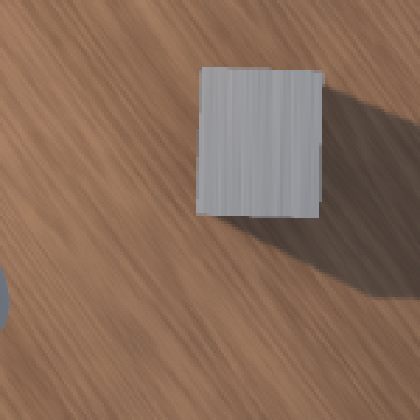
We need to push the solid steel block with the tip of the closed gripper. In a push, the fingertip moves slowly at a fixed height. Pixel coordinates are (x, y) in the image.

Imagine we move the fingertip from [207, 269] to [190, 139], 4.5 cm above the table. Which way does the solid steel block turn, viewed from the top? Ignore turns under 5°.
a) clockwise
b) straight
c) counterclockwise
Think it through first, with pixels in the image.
In the image, it goes mostly up.
The center of mass is at [256, 142].
The push's line passes left of the center of mass.
Pushing up, left of the center of mass, turns it clockwise.
Answer: a
